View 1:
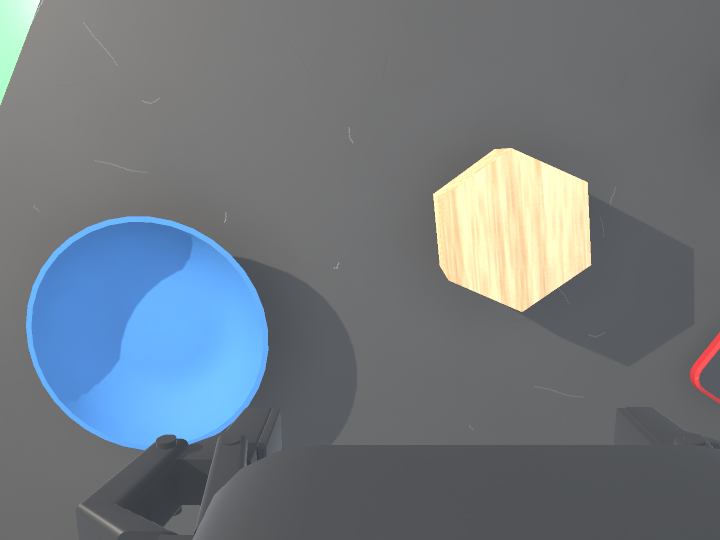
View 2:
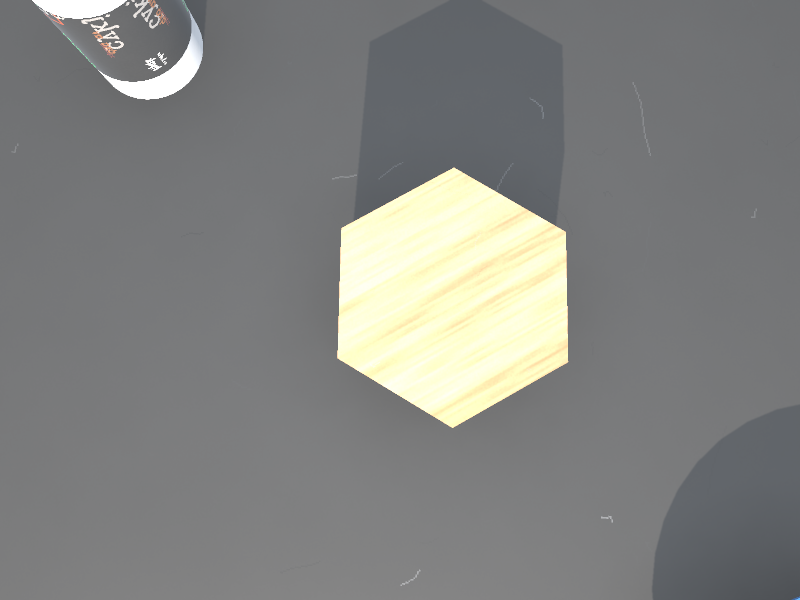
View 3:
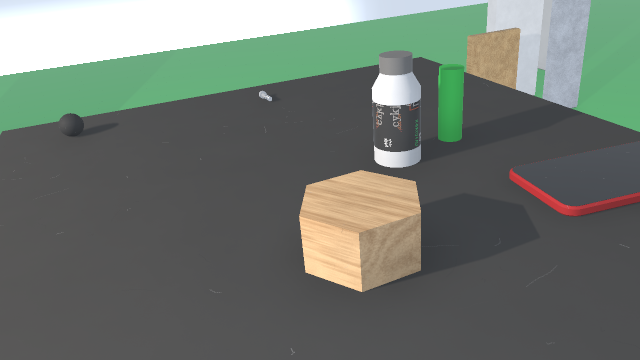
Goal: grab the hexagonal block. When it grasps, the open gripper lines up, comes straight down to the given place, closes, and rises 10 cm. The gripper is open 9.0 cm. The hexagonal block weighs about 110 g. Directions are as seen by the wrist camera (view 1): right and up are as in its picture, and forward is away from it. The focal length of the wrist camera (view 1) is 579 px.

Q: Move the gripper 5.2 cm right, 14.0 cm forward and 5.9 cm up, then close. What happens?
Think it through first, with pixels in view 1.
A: Open fingertips: (419, 239) and (595, 238)
Their height above the table: 3.7 cm
Way in: clear.
The fingers overlap it by 0.4 cm from their tips.
Width at the pads: 7.3 cm
Once gripped, the pads press on it about 5° from head-on.
Weight: about 110 g
Center of mass: (507, 227), 0.4 cm horizontally from the middle of where it's gripped
The pads can hold that.
Answer: It's held firmly, and lifts cleanly.

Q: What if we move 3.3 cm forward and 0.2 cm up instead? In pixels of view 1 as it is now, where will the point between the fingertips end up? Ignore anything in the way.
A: (431, 393)

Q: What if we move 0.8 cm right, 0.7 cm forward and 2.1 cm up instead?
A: (472, 347)
